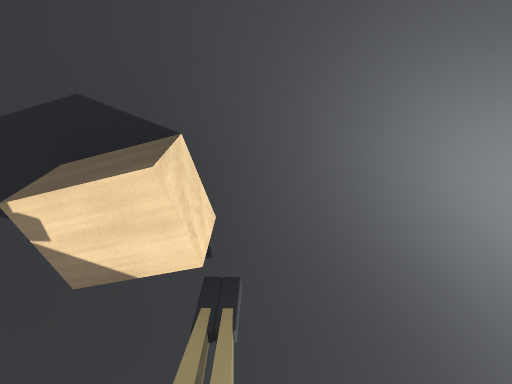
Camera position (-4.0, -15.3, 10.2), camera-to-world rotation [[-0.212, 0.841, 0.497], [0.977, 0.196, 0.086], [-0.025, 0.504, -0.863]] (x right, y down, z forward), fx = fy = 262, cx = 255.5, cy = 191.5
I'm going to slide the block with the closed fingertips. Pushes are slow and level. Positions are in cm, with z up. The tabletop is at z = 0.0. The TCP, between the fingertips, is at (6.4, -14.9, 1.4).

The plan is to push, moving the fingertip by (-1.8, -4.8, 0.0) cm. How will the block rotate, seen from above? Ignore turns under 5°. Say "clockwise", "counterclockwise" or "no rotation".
clockwise

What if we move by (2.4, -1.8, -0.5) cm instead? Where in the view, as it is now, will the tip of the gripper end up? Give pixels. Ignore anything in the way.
(185, 298)

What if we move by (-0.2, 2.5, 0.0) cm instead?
(273, 288)

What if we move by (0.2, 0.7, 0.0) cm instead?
(237, 287)

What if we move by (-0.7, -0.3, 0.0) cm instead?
(218, 270)

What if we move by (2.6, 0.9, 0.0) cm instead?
(232, 317)
